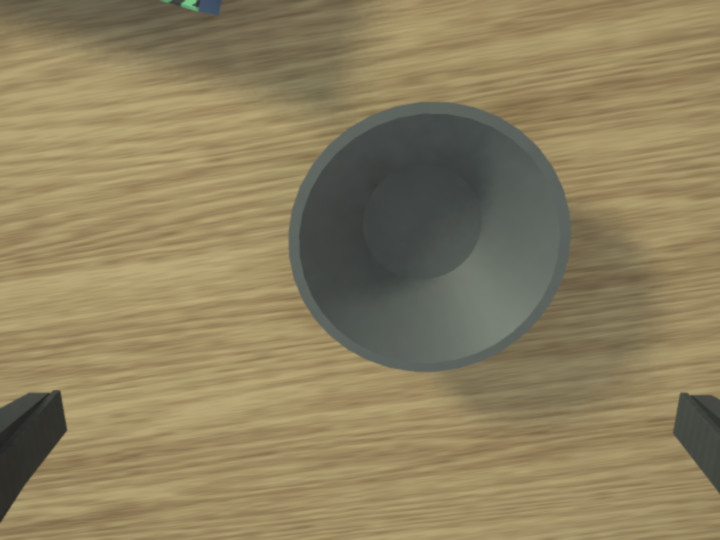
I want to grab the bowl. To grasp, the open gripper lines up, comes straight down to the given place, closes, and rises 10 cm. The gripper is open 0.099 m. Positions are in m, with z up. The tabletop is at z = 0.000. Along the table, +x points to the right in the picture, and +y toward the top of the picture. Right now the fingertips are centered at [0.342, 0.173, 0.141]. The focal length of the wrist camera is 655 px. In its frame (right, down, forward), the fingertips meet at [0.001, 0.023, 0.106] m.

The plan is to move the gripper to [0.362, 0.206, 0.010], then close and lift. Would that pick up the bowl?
No
